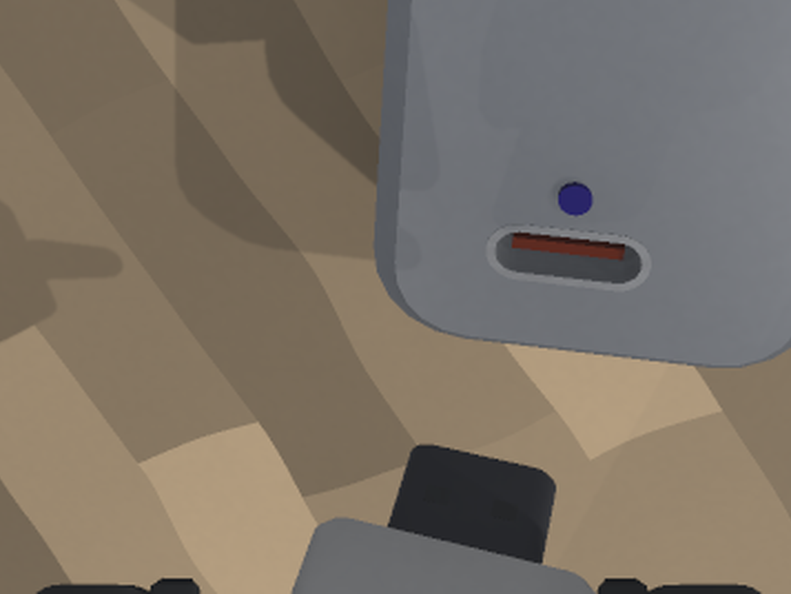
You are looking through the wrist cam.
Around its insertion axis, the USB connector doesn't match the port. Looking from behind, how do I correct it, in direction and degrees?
Clockwise by 2°

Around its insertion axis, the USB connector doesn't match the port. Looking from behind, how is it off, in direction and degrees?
Counter-clockwise by 2°

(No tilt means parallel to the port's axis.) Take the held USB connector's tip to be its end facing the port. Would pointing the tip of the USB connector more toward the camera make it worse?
Yes

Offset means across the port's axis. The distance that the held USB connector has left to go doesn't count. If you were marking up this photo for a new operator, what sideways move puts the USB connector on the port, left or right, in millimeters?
Right, 5 mm

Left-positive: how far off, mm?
5 mm

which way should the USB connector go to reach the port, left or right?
right

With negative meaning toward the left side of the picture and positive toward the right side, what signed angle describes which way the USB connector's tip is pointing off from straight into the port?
+9°

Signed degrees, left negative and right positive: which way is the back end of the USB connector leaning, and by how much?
-9°

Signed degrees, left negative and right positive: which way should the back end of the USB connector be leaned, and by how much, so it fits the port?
+9°

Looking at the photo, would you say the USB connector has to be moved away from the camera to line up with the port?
No

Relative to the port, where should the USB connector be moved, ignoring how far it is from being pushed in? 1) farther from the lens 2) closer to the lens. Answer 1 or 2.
2

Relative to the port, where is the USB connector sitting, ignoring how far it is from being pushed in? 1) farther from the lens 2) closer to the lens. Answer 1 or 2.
1
